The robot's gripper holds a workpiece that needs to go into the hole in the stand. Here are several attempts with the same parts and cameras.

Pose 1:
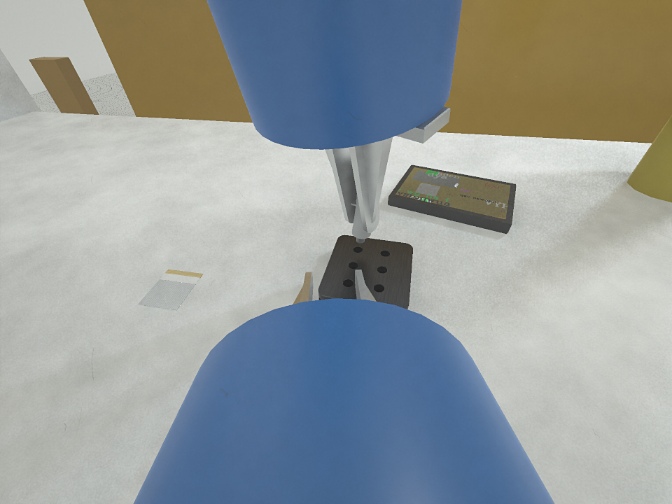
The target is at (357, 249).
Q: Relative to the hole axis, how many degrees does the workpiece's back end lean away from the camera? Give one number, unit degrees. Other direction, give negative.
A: 0
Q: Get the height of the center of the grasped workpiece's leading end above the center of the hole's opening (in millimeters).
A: 10.5 mm

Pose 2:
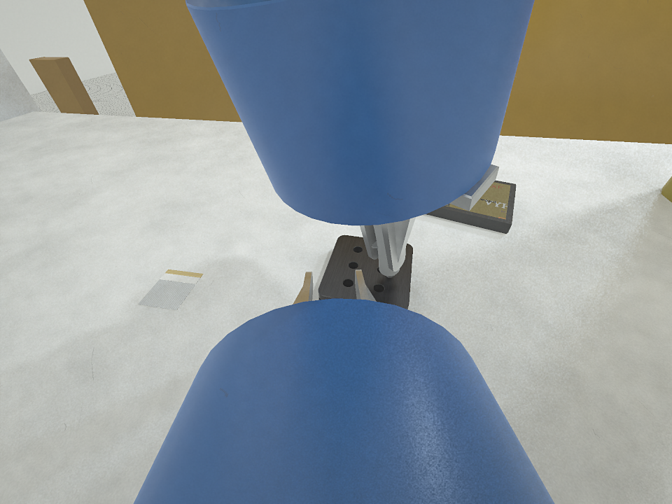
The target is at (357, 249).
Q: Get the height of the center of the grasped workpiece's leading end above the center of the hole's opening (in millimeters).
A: 1.8 mm

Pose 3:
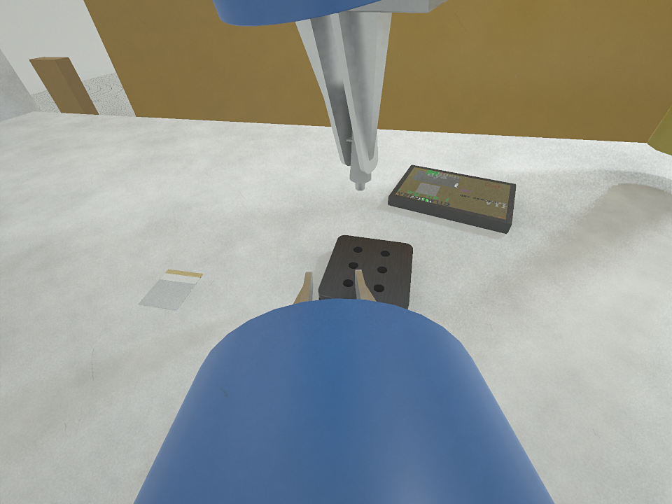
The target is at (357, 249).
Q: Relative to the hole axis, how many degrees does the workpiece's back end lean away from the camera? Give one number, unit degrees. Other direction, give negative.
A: 0
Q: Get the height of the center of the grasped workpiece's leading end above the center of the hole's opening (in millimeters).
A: 47.9 mm

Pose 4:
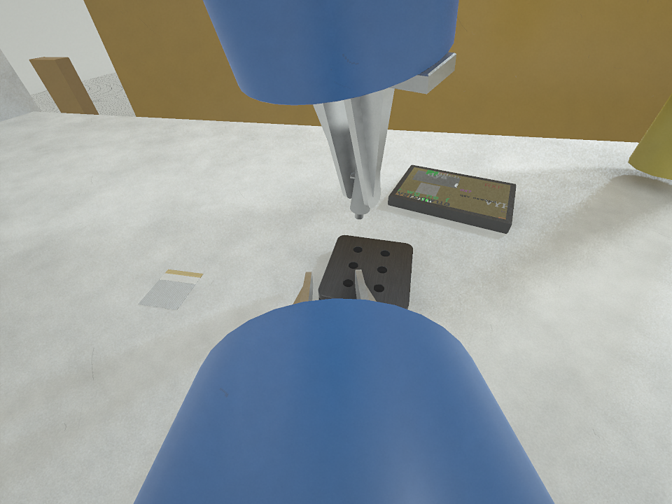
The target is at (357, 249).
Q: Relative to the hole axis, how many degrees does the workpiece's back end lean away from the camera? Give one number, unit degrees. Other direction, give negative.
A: -4
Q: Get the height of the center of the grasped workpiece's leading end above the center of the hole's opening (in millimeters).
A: 27.8 mm
